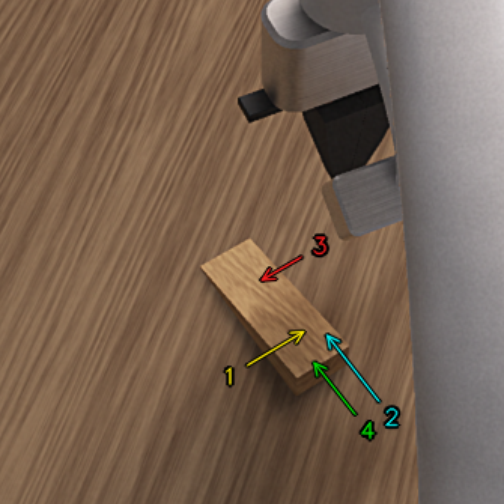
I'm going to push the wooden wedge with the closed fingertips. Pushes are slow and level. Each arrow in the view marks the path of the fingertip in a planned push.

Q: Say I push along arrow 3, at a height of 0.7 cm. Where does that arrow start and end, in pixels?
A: From (301, 257) to (262, 279)

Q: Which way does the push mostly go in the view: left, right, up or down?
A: left

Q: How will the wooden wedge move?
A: It slides, and turns counterclockwise by about 15° (seen from above).
